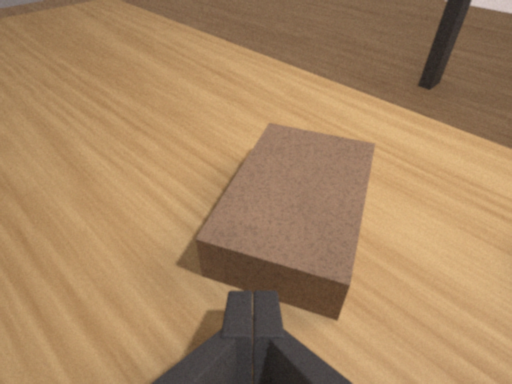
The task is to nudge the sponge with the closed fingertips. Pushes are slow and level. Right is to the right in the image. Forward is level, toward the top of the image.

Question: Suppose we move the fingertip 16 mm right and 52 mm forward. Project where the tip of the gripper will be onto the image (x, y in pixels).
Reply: (285, 223)

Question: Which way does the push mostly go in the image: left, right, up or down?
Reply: up

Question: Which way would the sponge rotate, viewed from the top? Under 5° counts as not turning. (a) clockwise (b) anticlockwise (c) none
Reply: c

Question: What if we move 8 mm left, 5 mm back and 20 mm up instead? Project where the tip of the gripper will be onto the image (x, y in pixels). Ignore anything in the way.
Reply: (228, 302)

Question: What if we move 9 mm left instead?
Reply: (230, 318)

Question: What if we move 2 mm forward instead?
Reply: (252, 314)

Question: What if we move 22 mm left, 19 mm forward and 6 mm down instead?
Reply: (204, 285)

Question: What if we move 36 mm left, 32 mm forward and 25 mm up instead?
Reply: (168, 216)
